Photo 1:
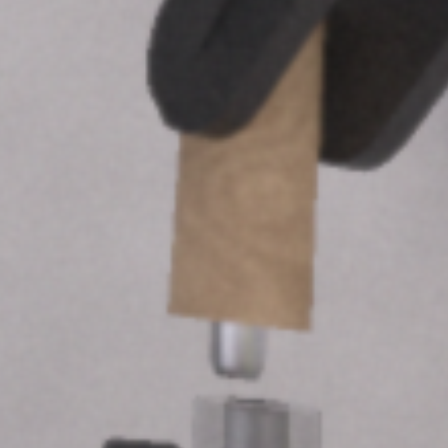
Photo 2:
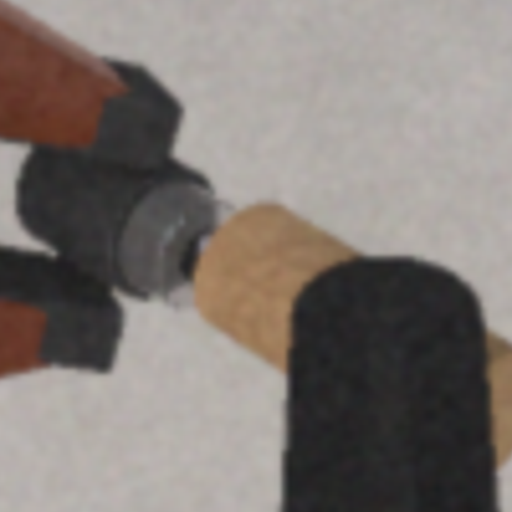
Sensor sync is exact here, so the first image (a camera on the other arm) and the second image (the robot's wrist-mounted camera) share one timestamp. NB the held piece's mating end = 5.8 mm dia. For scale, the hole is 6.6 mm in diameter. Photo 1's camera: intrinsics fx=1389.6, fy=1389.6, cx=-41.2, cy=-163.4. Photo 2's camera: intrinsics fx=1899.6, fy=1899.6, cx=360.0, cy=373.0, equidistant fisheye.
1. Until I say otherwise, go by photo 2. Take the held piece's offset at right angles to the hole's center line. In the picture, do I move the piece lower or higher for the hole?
Move it lower in the picture.

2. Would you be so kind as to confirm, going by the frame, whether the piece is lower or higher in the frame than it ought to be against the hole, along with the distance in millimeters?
Higher, 1.7 mm

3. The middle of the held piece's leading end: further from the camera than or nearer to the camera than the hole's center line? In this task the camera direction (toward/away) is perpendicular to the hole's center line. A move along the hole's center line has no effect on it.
Nearer

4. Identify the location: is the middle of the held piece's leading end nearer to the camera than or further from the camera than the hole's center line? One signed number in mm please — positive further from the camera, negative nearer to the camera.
-2.2
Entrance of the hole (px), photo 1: [256, 402]
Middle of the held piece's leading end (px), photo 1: [235, 377]
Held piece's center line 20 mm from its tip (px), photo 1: [246, 176]
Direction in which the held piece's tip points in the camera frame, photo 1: [-0.11, 0.95, -0.29]
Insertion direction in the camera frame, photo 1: [-0.07, 0.96, -0.29]
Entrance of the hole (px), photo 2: [203, 257]
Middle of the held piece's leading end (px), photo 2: [213, 244]
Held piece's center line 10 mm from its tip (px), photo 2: [277, 284]
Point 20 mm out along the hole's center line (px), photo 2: [333, 331]
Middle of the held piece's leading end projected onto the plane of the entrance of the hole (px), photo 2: [199, 236]
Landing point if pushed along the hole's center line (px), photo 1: [235, 401]

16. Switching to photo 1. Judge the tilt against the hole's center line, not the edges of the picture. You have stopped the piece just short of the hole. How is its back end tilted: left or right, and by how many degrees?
Right, 2°

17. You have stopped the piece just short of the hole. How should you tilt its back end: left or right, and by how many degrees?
Left, 2°
